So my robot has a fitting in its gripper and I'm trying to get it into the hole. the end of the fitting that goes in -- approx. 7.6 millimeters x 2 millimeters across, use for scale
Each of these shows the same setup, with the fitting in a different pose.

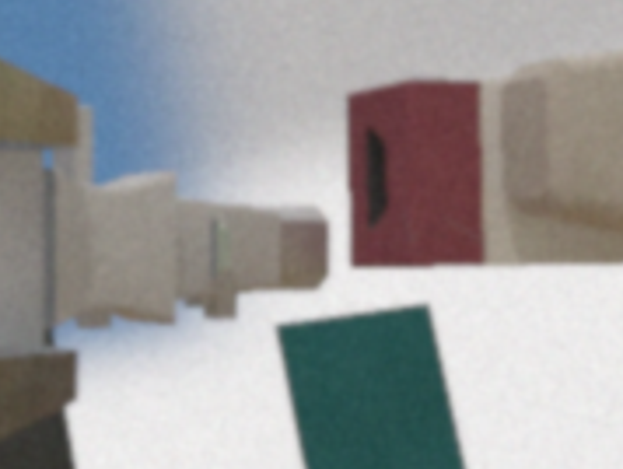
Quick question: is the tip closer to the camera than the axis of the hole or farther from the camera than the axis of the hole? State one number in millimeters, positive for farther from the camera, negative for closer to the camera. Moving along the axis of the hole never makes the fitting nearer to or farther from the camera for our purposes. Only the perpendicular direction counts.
6.8
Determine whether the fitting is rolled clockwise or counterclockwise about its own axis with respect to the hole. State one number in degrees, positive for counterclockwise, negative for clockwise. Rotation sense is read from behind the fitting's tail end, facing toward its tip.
-1
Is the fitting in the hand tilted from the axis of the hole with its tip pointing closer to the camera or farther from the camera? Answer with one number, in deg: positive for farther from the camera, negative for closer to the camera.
1
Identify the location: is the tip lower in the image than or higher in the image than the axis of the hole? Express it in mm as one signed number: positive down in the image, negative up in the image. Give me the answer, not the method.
5.9
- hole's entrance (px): [376, 177]
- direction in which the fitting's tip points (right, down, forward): [0.92, 0.00, 0.40]
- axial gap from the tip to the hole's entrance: 0.6 mm

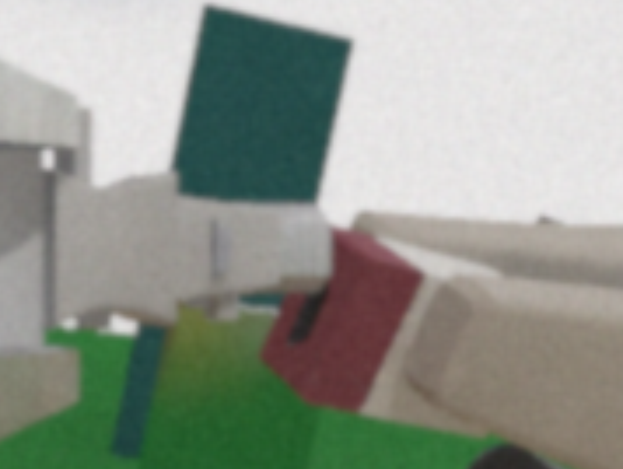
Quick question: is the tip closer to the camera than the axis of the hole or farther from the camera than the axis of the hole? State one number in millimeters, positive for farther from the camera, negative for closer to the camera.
-8.3
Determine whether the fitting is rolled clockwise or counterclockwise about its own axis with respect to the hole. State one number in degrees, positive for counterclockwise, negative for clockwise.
23
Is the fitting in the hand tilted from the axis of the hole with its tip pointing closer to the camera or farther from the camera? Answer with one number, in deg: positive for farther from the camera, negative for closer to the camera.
-5
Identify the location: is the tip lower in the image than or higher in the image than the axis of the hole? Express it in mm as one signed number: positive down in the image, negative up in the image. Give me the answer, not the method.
-5.7
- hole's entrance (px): [310, 309]
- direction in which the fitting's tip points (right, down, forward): [0.92, 0.00, 0.40]
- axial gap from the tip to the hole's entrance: 6.8 mm

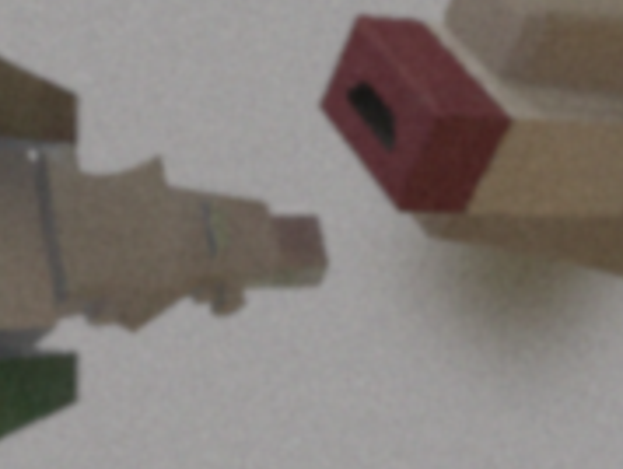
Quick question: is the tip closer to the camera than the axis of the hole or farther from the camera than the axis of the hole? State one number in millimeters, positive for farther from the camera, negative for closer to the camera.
7.3
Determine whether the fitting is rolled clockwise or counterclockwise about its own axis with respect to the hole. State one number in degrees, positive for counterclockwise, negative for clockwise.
-30
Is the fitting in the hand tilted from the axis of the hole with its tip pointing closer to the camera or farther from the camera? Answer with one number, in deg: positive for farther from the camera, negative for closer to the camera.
2
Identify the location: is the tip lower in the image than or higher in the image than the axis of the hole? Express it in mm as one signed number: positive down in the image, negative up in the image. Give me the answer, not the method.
11.2
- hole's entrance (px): [373, 111]
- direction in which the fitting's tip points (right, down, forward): [0.90, -0.01, 0.43]
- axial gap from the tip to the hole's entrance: 0.2 mm
